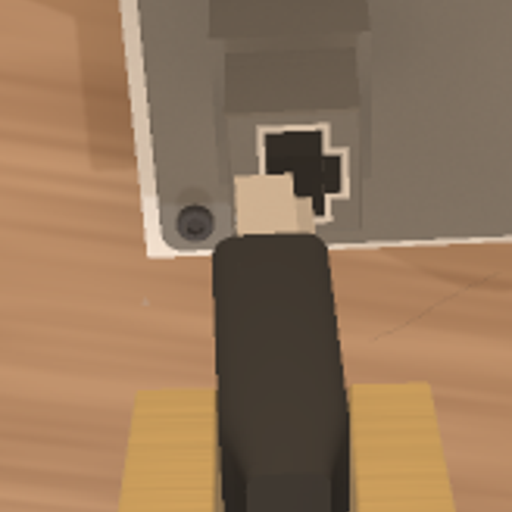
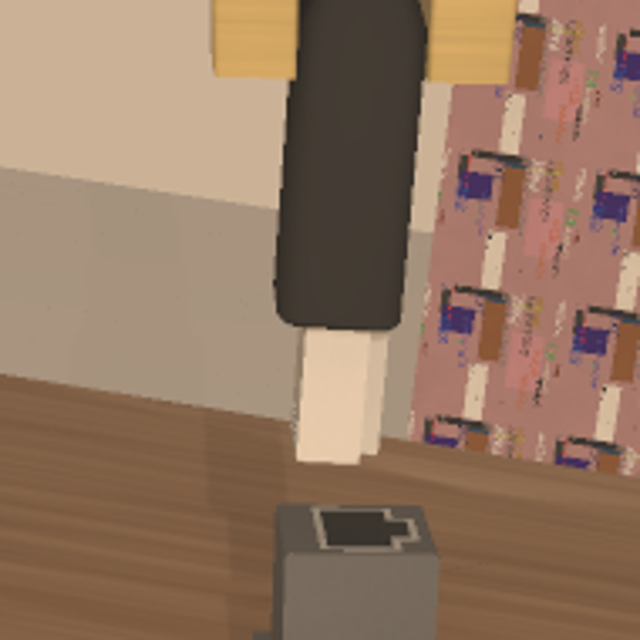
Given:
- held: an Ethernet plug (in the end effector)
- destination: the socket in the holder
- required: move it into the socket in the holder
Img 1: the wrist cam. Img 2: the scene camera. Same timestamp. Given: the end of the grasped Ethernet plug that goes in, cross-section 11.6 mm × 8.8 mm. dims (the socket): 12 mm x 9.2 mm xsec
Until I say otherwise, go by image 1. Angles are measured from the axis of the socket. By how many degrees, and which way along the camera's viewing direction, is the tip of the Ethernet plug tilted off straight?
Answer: 2° toward the camera
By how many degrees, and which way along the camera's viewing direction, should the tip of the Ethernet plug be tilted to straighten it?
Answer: 2° away from the camera
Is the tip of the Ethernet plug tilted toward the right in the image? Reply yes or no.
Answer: no
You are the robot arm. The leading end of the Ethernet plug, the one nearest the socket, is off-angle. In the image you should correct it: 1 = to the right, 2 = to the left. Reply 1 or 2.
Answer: 1
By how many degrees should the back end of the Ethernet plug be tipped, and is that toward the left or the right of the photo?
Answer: 2°, toward the left.
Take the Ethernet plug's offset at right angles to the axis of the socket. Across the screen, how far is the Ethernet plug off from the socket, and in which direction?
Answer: 4 mm to the left
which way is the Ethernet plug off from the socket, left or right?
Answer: left
